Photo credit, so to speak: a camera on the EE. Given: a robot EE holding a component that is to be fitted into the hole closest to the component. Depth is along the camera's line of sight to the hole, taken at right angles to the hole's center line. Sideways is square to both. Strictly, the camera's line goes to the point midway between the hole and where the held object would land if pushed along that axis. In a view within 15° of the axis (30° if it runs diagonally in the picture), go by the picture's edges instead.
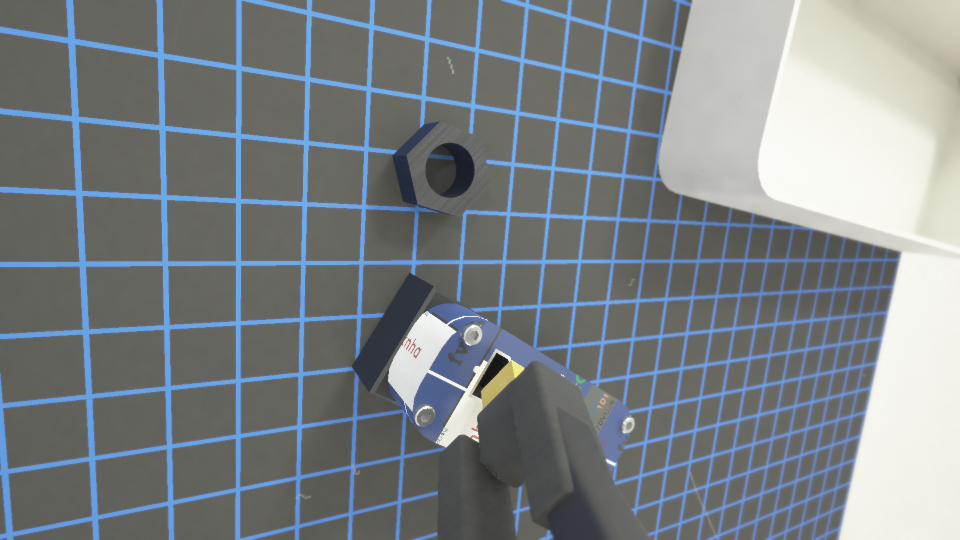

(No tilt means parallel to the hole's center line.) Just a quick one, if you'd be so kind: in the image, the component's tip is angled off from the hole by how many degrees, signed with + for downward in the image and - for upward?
-26.7°
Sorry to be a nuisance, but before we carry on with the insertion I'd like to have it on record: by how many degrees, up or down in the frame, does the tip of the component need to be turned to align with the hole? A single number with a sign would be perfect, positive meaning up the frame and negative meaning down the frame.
-26.7°
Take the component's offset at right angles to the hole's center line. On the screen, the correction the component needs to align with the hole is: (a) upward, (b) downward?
(b) downward
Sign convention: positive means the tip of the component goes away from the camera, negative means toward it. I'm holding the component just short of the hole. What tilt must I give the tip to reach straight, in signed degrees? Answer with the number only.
-8.8
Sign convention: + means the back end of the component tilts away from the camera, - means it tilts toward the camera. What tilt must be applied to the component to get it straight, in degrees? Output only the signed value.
+8.8
